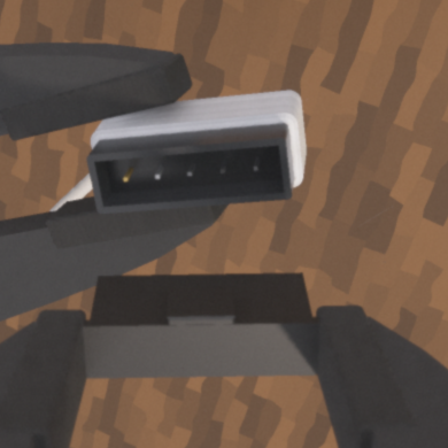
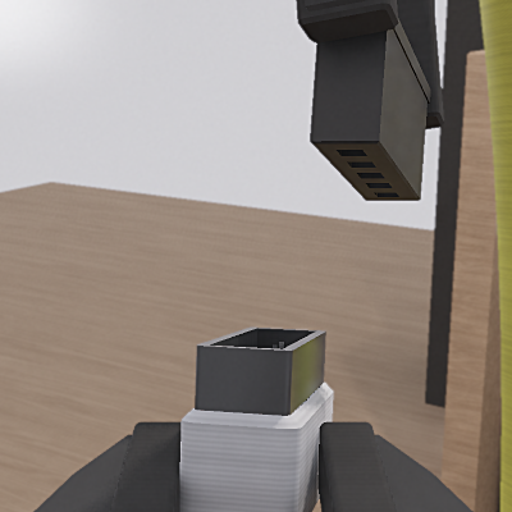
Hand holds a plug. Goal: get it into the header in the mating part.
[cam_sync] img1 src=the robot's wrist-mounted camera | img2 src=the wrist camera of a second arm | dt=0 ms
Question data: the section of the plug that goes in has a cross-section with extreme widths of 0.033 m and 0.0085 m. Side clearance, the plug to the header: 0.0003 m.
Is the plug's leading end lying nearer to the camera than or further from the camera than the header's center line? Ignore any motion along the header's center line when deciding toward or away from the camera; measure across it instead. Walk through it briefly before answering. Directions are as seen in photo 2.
Photo 2: leading end at (370, 175), header at (268, 337)
Photo 1: leading end at (200, 296), header at (188, 177)
Let g be the gap along the axis, d the offset away from photo 2's camera, and s the offset to the right in photo 2
s ≈ 12.7 mm
In photo 2 it looks 22.1 mm out along the axis: 1.0 g + 0.08 d = 22.1
In photo 1 it looks 9.2 mm across the axis (right is positive): 0.81 d + 0.59 s = 9.2
Solving: g = 21.9 mm, d = 2.1 mm
Answer: Further

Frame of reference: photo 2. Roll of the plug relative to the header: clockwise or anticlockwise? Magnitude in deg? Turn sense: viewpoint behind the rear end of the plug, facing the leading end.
Clockwise, 7°

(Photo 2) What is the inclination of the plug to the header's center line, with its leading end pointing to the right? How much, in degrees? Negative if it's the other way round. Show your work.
Leading end at (370, 175)
10 mm back along its center line: (375, 101)
If it were straight, that would be at (374, 99)
The difference has a component of 2.0 px to the right
At about 7.53 px/mm, that's 2.0 / 7.53 = 0.3 mm
Its rear end leans asin(0.3 / 10) = 2° that way, so its leading end points to the left
Answer: -2

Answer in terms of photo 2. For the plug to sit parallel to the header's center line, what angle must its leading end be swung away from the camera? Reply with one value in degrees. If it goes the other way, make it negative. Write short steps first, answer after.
Leading end at (370, 175)
10 mm back along its center line: (375, 101)
If it were straight, that would be at (374, 99)
The difference has a component of 1.7 px further from the camera
At about 1.15 px/mm, that's 1.7 / 1.15 = 1.5 mm
Its rear end leans asin(1.5 / 10) = 9° that way, so its leading end points nearer to the camera
Answer: 9

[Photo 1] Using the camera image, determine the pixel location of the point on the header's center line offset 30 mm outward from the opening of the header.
(158, 252)

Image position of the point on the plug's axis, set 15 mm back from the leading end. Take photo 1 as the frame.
(201, 344)

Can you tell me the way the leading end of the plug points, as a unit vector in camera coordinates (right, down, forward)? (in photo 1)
[0.00, -0.44, 0.90]

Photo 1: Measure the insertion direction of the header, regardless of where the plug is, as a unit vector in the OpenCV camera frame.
[0.15, -0.45, 0.88]

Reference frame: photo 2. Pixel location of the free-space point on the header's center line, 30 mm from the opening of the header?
(277, 110)

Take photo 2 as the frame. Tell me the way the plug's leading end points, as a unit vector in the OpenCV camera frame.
[-0.07, 1.00, -0.03]

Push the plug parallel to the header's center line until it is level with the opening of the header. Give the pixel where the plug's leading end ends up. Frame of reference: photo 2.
(362, 340)

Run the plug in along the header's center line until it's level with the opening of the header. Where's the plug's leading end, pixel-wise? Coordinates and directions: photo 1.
(217, 237)

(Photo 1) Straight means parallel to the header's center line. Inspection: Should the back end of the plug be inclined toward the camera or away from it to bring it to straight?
The back end should be inclined 3° away from the camera.

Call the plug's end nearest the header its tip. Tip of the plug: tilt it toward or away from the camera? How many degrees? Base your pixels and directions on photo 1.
Toward, 3°
